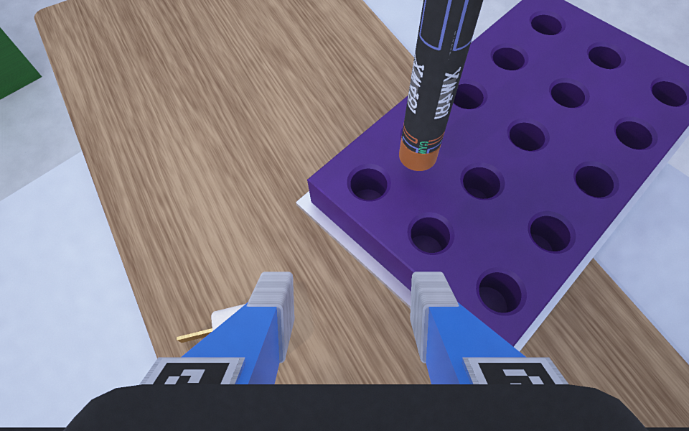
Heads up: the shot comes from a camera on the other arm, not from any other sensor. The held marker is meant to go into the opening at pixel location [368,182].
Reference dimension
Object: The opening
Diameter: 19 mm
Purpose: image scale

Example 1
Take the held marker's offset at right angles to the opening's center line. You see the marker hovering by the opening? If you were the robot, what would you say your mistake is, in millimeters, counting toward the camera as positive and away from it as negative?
-7.9 mm

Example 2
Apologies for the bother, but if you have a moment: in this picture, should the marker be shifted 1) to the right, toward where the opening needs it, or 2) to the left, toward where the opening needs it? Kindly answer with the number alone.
2
